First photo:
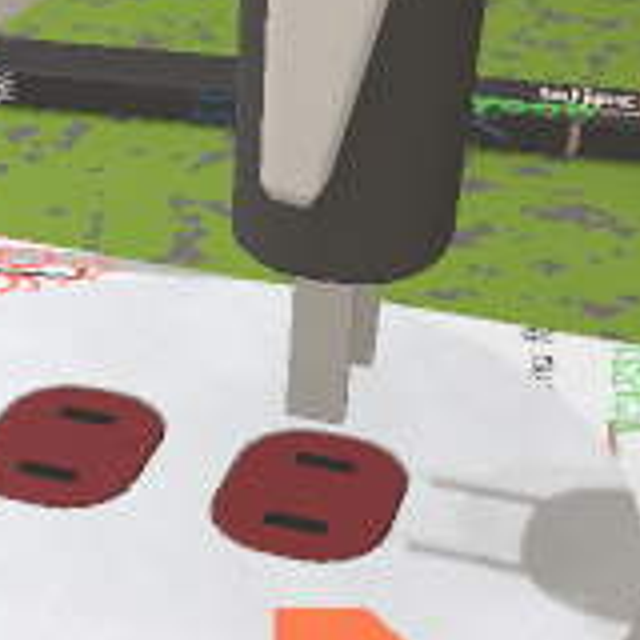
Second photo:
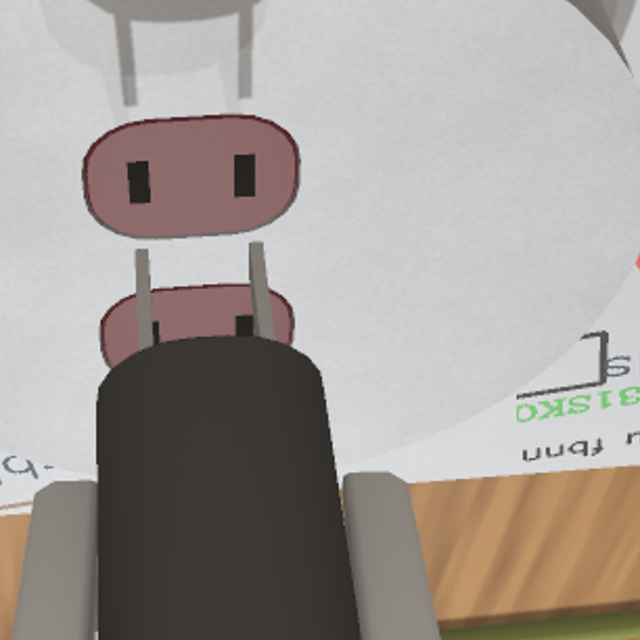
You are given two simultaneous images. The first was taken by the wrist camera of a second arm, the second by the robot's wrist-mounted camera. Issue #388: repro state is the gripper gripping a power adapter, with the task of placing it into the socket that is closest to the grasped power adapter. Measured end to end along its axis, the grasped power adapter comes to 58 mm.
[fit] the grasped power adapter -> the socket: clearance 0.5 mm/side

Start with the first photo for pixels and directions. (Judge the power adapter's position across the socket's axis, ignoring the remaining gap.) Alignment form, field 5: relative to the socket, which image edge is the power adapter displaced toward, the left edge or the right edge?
Right edge
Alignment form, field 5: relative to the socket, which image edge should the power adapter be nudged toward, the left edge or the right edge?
Left edge
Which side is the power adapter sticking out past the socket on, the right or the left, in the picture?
right
